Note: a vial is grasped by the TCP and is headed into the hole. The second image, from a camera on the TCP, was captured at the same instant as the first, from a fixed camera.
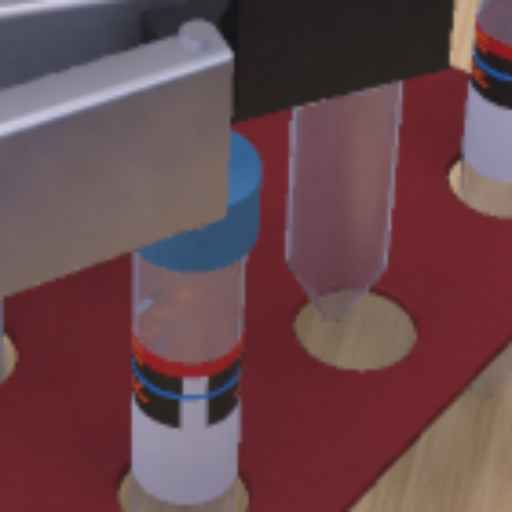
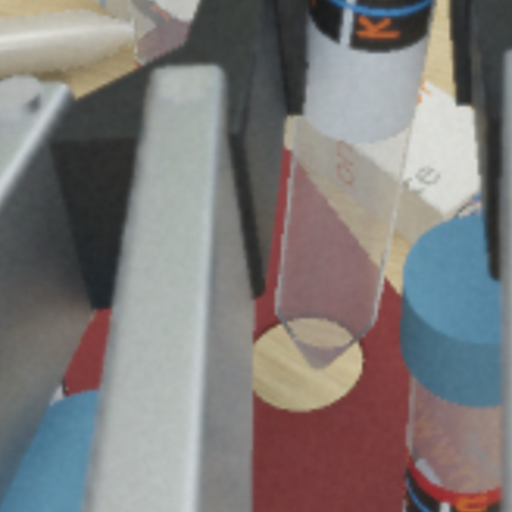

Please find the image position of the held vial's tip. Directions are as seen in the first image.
x=332, y=312
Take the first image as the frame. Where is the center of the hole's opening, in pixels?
x=355, y=323
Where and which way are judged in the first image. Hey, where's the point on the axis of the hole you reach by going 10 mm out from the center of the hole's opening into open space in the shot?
x=359, y=277
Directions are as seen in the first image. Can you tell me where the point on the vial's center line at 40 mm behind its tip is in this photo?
x=344, y=135
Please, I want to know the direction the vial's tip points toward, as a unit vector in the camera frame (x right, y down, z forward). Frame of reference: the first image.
[0.05, 0.76, 0.65]
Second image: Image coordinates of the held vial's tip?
x=319, y=359
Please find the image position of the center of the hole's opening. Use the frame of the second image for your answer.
x=304, y=357
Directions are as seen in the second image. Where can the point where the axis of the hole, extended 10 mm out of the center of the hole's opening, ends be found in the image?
x=303, y=317
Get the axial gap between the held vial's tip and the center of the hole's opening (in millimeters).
6.7 mm
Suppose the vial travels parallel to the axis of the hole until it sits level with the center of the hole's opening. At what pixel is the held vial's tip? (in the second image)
x=319, y=386
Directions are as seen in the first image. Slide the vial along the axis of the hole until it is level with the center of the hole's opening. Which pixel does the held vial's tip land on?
x=330, y=343
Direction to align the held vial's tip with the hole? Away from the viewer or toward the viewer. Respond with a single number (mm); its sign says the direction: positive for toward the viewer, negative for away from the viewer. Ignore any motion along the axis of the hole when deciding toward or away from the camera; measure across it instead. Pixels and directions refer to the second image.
-5.8
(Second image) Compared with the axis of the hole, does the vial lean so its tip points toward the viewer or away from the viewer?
Away
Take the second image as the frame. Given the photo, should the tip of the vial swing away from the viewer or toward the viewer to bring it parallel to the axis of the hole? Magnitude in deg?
Toward, 3.2 deg
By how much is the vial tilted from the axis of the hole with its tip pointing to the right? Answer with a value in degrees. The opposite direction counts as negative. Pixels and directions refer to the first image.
-0.1
